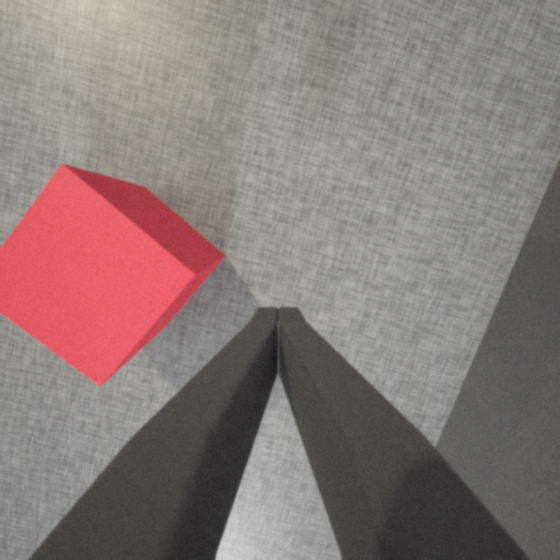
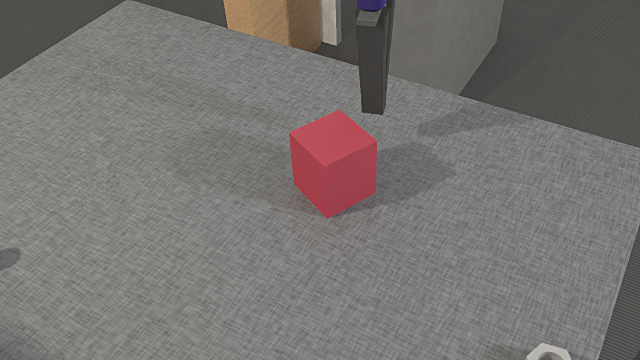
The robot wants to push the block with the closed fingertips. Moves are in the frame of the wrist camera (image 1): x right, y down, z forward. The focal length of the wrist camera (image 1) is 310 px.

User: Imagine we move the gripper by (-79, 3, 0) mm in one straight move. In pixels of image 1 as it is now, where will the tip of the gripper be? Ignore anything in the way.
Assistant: (103, 338)

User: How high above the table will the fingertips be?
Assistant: 52 mm

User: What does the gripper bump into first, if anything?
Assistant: The block
